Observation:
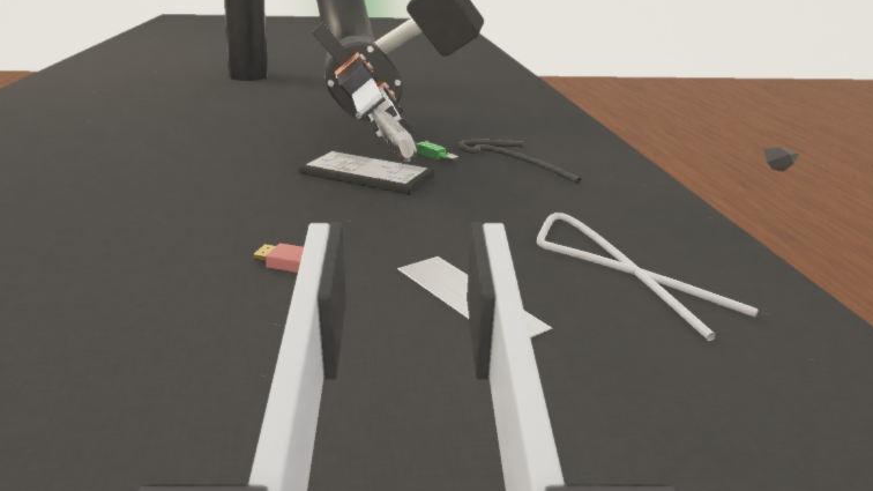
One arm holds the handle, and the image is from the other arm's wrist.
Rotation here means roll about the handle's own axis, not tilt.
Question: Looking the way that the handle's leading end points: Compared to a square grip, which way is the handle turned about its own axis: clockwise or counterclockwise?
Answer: counterclockwise
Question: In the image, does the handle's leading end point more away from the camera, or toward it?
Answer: toward
